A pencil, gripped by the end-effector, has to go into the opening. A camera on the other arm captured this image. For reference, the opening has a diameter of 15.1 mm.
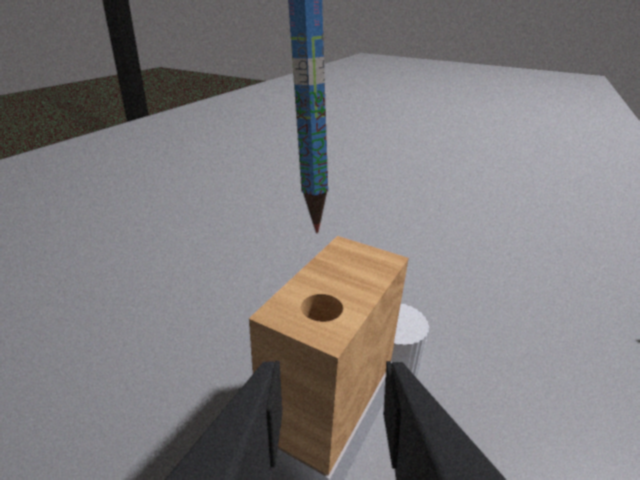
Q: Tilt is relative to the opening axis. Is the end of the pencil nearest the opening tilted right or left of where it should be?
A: right

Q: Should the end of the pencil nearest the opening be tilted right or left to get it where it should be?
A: left

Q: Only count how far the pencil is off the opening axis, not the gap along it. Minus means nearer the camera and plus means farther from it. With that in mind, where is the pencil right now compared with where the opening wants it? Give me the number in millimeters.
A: +5 mm

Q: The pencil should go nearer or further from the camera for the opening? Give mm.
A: Nearer, 5 mm.

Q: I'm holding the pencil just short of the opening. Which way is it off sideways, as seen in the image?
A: Left.

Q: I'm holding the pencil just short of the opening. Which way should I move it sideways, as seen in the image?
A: Right.

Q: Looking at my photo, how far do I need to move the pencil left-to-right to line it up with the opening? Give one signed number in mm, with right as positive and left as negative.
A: +3 mm
